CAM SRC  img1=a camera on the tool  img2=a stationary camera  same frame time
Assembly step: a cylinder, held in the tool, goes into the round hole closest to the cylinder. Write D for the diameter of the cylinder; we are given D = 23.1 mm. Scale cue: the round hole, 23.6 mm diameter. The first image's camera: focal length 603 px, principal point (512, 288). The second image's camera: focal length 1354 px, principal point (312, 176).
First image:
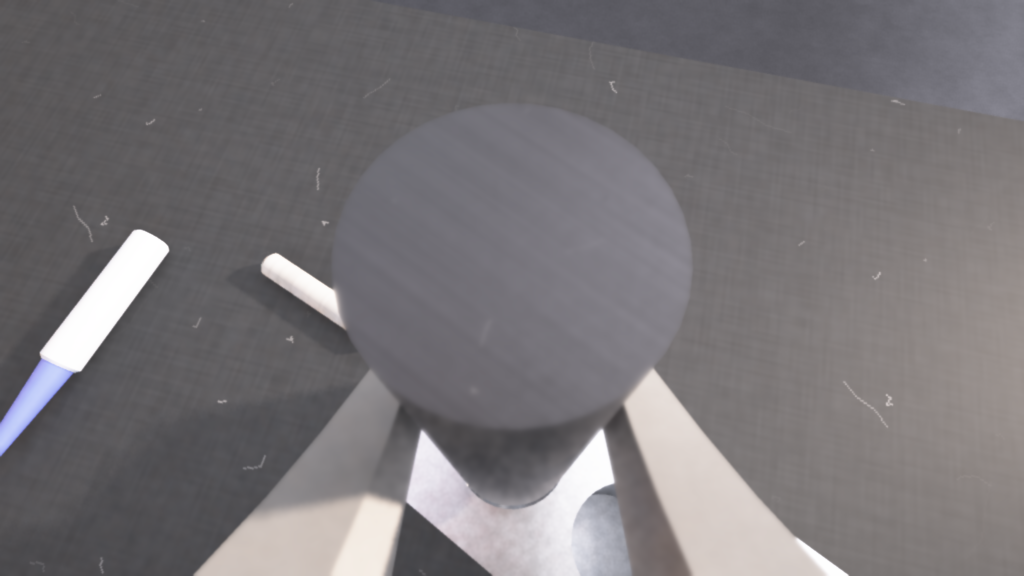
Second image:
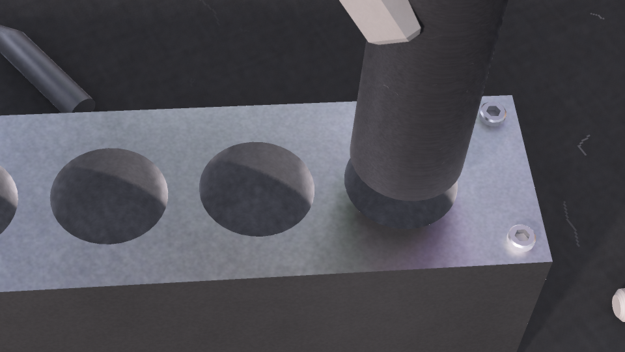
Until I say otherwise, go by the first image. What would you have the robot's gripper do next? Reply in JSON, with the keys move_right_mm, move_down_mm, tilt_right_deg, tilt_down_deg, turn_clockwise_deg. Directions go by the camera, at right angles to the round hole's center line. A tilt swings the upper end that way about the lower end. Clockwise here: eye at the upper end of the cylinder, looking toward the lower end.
{"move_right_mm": 0.0, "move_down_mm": 0.0, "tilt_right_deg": 0, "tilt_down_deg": 0, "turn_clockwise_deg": 0}
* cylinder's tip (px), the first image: (511, 444)
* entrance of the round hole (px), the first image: (512, 450)
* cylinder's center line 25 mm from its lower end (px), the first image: (511, 421)
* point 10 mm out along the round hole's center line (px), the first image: (512, 443)
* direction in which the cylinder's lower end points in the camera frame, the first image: [0.00, 0.38, 0.92]
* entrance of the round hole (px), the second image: (401, 181)
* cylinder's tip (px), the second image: (406, 153)
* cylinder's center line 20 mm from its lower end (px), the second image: (420, 90)
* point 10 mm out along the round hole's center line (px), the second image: (407, 152)
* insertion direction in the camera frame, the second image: [-0.07, 0.58, 0.81]
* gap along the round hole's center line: 9.6 mm
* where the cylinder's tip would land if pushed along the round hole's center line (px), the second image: (401, 181)
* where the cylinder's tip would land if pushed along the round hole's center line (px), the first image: (511, 450)
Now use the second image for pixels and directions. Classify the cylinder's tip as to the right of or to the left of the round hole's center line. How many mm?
0.0 mm
